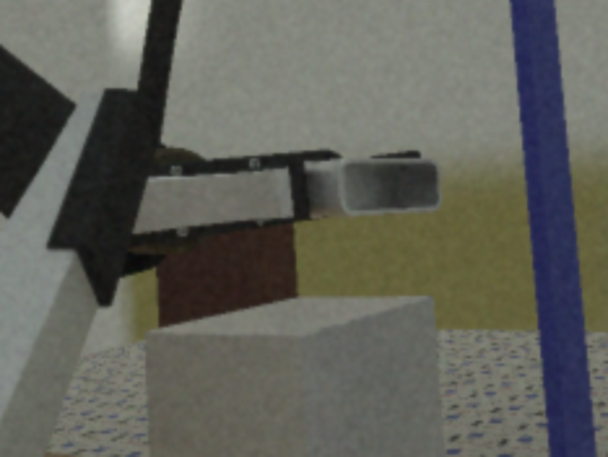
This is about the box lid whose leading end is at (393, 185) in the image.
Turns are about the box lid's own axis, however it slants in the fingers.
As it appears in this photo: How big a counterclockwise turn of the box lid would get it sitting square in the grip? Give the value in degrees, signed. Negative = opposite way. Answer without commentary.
5

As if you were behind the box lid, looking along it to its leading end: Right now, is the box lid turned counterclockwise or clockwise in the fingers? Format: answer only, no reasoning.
Counterclockwise

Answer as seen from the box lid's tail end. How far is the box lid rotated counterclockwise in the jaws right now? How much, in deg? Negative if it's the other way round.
5
